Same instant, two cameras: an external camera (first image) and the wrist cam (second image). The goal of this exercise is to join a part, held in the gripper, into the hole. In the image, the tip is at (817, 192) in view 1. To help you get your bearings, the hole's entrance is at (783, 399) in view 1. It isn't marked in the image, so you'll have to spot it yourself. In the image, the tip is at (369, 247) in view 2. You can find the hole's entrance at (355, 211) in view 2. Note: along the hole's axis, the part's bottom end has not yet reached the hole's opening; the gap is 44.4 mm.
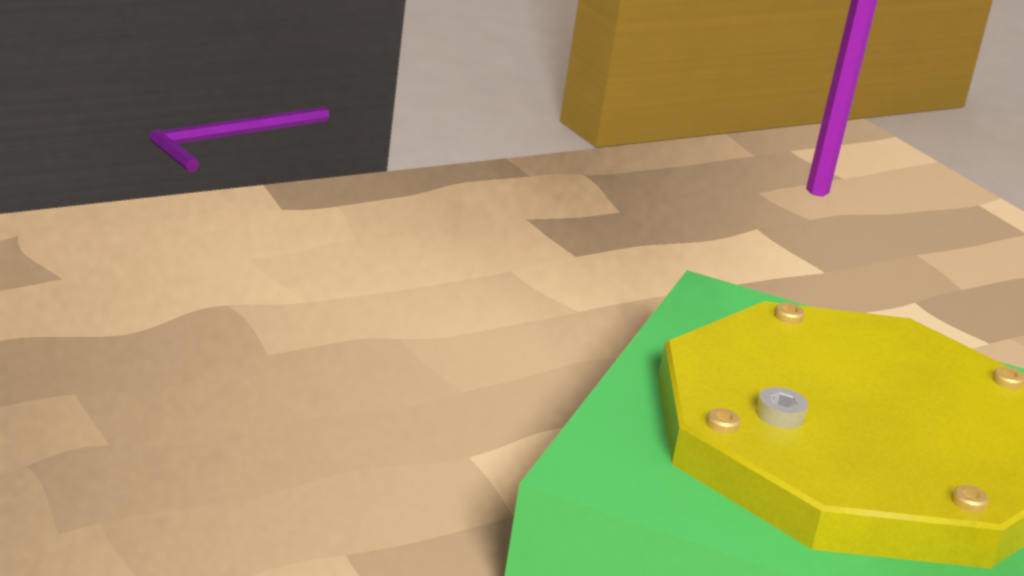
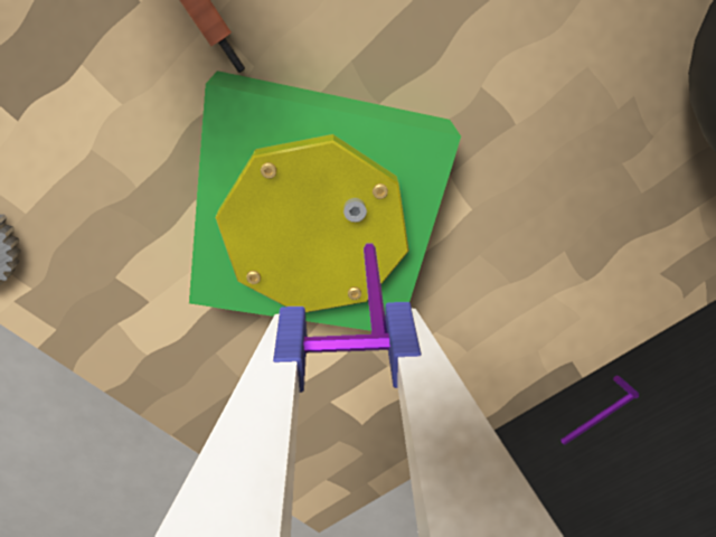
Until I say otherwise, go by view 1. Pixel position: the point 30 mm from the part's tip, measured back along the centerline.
(857, 26)
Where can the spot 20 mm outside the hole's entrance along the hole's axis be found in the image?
(806, 304)
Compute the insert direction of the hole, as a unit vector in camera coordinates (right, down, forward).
[-0.13, 0.88, 0.45]
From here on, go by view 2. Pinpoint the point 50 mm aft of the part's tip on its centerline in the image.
(379, 334)
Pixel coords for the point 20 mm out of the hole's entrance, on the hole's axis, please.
(357, 234)
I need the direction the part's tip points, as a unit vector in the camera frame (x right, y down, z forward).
[-0.03, -0.47, 0.88]
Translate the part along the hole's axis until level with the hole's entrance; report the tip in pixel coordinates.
(362, 195)
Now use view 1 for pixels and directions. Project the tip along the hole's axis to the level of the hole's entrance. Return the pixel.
(765, 415)
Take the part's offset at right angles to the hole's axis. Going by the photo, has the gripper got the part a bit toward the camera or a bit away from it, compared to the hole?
A bit toward the camera, 7 mm.
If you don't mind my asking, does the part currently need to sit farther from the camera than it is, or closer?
farther
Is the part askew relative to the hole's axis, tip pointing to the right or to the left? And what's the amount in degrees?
Left, 1°
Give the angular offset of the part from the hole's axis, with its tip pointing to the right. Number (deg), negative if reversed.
-1
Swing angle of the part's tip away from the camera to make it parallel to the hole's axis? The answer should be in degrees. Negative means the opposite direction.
-3
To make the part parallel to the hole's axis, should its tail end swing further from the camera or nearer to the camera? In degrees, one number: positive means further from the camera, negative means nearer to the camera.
3
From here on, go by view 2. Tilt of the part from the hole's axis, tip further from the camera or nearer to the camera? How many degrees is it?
Further, 3°
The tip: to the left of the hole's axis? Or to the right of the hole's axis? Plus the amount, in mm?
Right, 4 mm
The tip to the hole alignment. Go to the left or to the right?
Left
